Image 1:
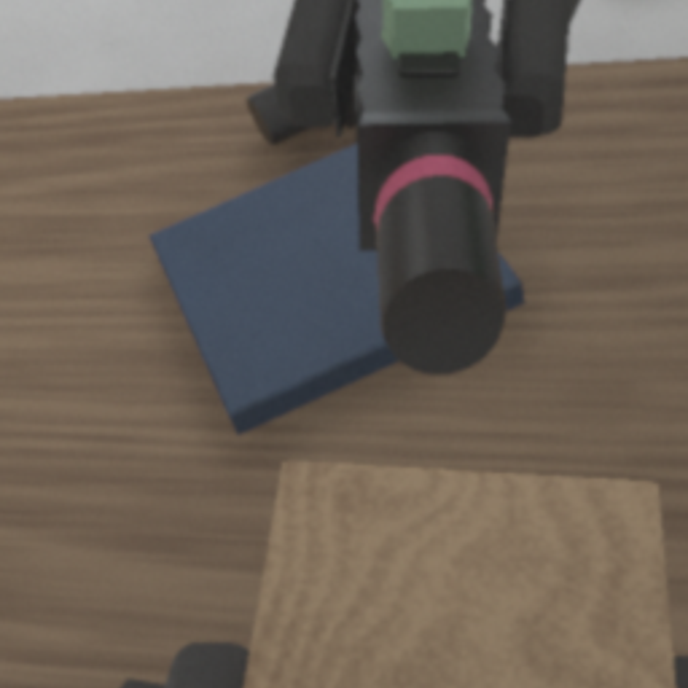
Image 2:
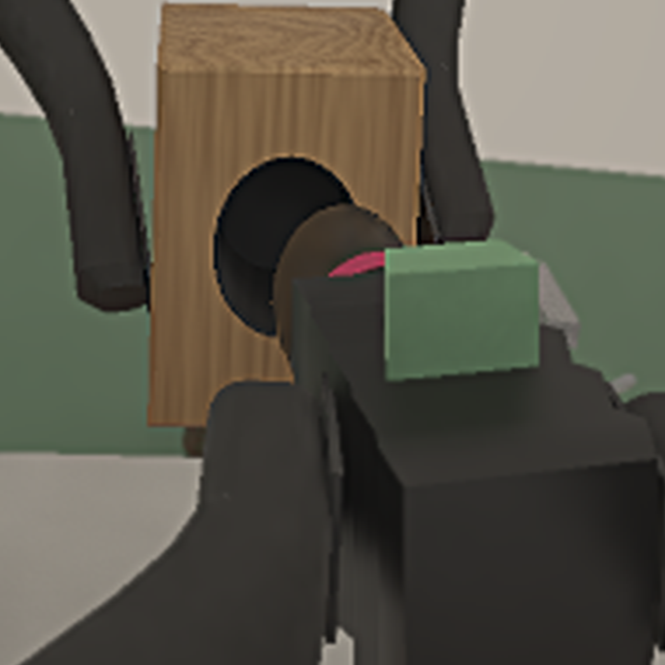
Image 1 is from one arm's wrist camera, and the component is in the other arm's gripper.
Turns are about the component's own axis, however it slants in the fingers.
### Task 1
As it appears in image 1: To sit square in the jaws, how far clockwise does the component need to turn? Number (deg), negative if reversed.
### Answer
-3
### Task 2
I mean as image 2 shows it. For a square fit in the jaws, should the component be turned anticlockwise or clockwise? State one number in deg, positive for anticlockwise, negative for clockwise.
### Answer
-3
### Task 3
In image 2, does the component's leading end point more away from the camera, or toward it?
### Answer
away
